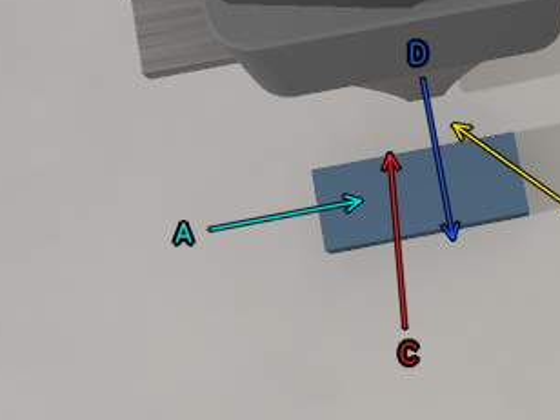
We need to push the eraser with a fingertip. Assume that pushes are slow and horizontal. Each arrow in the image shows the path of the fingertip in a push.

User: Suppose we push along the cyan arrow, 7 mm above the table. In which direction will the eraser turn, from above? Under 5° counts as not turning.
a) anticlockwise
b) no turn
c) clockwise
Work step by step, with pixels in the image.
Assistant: The push goes from [210, 229] to [360, 200].
In the image, it goes mostly right.
The center of mass is at [421, 193].
The push's line passes through the center of mass.
Pushing right, through the center of mass, slides it with almost no turn.
Answer: b
